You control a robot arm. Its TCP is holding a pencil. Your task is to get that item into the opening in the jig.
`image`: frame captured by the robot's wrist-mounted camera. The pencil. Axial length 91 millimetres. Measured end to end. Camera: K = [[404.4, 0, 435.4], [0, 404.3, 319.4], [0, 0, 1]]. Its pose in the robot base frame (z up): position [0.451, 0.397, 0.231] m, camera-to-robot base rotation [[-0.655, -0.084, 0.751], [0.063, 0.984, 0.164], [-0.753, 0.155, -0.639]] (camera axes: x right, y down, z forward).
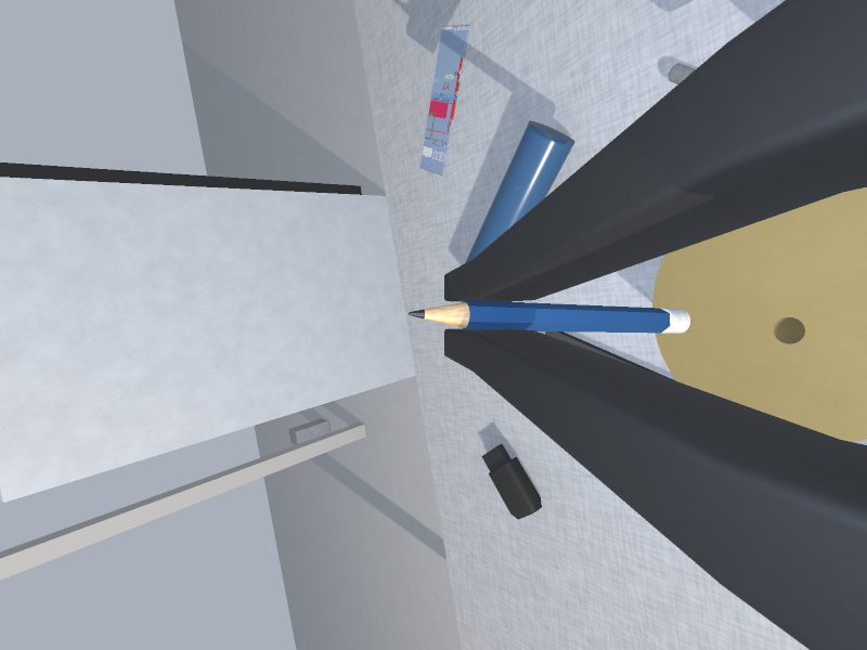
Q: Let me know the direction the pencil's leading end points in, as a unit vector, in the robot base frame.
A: [-0.36, 0.14, -0.92]
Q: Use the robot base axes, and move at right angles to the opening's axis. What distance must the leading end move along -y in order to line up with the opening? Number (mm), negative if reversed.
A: -2.6
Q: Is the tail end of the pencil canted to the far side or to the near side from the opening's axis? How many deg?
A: far side, 1 degree
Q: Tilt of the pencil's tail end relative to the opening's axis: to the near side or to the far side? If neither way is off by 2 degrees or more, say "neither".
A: neither
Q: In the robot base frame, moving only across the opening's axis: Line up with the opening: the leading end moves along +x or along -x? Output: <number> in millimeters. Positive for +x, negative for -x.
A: -5.8
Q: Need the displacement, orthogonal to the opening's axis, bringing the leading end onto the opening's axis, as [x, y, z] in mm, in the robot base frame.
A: [-5.8, 2.6, 2.4]
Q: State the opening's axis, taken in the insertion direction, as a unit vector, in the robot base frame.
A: [-0.34, 0.12, -0.93]
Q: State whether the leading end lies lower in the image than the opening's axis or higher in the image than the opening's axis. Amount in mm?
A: higher, 3.6 mm
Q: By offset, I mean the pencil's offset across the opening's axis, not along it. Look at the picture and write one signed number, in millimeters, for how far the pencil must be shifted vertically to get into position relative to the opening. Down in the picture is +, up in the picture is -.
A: +3.6 mm
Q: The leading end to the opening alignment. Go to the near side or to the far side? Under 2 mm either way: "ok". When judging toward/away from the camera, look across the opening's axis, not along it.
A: near side
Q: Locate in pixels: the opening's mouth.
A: (788,330)
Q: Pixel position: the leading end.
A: (681,321)
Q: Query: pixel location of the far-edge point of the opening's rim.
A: (773,330)
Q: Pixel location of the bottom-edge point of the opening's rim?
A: (789,344)
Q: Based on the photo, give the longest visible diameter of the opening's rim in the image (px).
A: 32 px
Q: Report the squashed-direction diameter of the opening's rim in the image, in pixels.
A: 27 px
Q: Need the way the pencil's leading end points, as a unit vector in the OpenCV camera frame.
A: [0.94, 0.02, 0.34]
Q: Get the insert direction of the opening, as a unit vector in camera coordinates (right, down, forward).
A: [0.93, 0.00, 0.36]
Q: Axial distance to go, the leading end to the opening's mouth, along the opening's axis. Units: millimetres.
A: 44.9 mm
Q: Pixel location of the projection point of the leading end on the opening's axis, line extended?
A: (699,332)
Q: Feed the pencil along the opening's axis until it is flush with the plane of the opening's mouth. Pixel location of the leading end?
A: (769,320)
